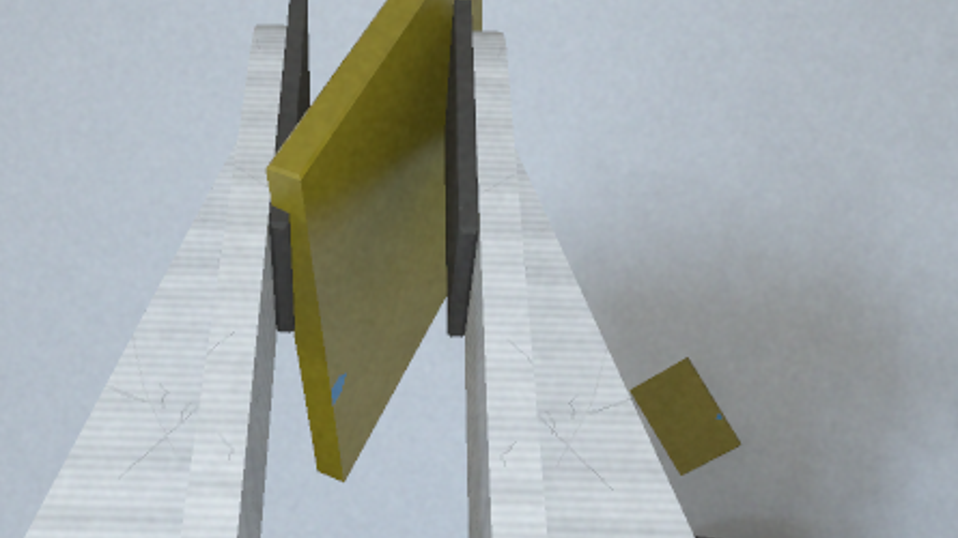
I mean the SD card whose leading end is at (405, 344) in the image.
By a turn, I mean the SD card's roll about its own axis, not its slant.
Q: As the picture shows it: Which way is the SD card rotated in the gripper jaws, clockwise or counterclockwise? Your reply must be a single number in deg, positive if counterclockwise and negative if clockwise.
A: -25.1
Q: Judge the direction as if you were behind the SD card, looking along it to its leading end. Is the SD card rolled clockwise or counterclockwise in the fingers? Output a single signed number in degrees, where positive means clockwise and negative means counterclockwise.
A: 25.1
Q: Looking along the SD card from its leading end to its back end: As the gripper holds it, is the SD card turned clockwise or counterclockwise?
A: Counterclockwise
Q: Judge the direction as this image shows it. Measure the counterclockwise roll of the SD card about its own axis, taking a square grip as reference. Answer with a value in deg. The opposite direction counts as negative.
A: -25.1
